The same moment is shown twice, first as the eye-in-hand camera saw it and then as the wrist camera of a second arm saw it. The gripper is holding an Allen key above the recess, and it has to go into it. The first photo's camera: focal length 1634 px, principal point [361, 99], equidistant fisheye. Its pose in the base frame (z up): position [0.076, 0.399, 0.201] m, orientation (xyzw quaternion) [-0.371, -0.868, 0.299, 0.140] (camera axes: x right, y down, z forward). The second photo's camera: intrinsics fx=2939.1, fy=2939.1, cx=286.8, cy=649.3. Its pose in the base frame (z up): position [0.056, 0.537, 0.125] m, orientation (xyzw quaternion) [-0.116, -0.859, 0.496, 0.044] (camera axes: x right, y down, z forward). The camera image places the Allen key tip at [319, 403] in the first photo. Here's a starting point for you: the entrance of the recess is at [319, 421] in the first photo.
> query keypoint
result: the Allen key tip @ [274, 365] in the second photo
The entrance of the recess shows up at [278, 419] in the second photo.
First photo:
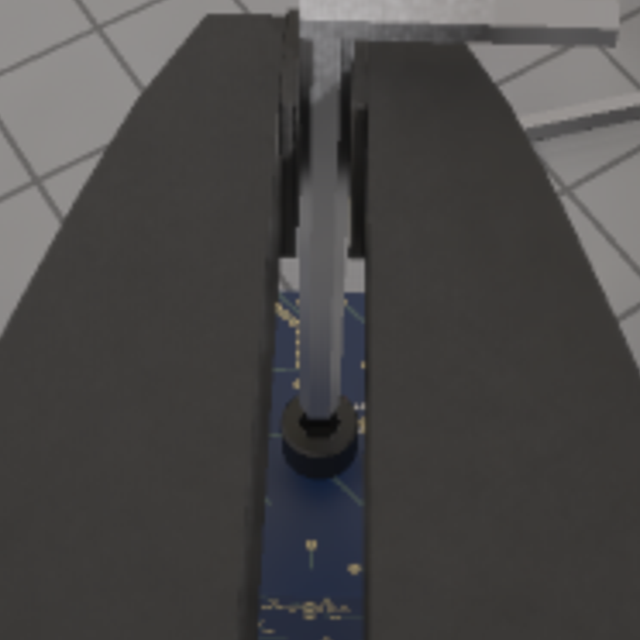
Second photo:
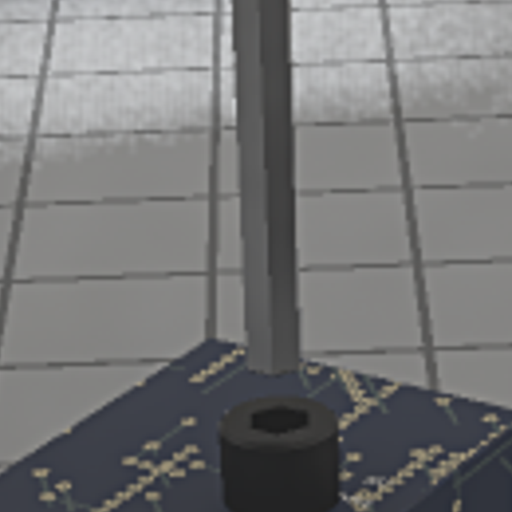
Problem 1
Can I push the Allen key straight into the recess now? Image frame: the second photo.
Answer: Yes. It's lined up and straight, so slide it straight in.
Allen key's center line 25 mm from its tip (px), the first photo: [321, 291]
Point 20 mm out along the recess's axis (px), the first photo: [319, 337]
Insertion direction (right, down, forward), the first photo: [-0.02, 0.62, 0.78]
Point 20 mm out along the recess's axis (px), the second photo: [267, 176]
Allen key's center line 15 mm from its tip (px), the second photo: [267, 182]
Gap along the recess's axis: 4.6 mm
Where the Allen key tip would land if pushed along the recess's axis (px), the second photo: [277, 419]
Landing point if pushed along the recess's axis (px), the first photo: [319, 421]
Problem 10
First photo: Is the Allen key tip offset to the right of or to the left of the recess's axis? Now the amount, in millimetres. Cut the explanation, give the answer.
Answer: 0.1 mm left
